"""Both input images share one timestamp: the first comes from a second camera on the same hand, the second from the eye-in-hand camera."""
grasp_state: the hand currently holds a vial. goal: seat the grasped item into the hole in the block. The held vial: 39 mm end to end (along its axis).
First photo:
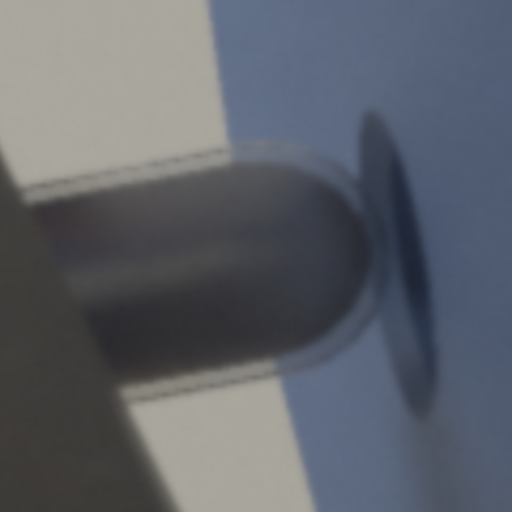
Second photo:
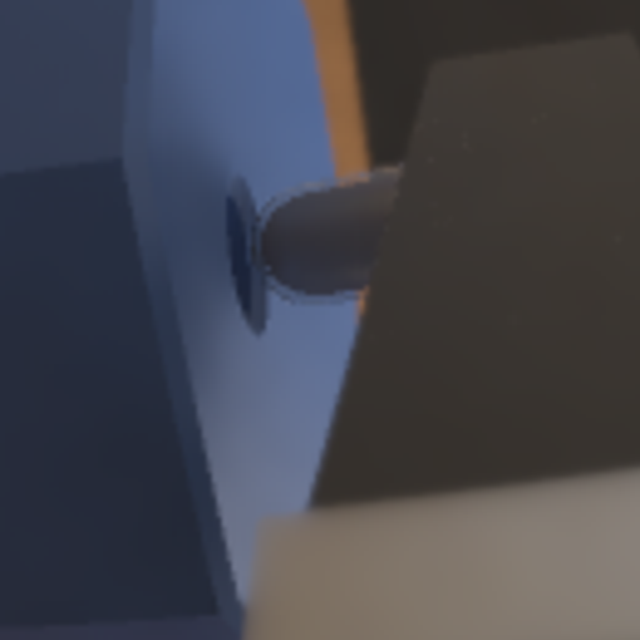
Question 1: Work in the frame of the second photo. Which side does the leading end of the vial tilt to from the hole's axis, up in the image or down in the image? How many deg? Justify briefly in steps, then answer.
Leading end at x=254, y=255
10 mm back along its center line: x=365, y=235
If it were straight, that would be at x=366, y=240
The difference has a component of 5.2 px up in the image
At about 11.57 px/mm, that's 5.2 / 11.57 = 0.4 mm
Its tail end leans asin(0.4 / 10) = 2° that way, so its leading end points down in the image
Final answer: Down, 2°

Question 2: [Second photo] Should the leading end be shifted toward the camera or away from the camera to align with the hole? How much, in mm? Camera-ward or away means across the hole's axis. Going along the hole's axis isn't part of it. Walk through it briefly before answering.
The second photo: leading end at x=254, y=255, hole at x=248, y=255
The first photo: leading end at x=383, y=236, hole at x=395, y=265
Let g be the gap along the axis, d the offset away from the second photo's camera, and s the offset downward in the second photo
s ≈ 0.0 mm
In the second photo it looks 0.5 mm out along the axis: 0.98 g + 0.21 d = 0.5
In the first photo it looks -1.4 mm across the axis (down is positive): -0.92 d - 0.4 s = -1.4
Solving: g = 0.2 mm, d = 1.5 mm
Final answer: Toward, 1.5 mm
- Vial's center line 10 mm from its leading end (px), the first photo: x=164, y=278
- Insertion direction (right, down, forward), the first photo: [0.99, -0.15, -0.05]
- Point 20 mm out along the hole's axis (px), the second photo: x=477, y=224
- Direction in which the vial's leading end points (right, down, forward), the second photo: [-0.98, 0.20, 0.08]
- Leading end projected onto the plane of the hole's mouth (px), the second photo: x=252, y=255
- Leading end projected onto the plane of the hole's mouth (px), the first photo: x=388, y=235

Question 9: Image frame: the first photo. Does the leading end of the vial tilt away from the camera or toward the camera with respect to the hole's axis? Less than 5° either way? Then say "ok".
ok

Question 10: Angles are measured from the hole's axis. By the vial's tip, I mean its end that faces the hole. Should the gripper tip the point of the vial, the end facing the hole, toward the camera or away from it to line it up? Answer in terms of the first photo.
Away from it
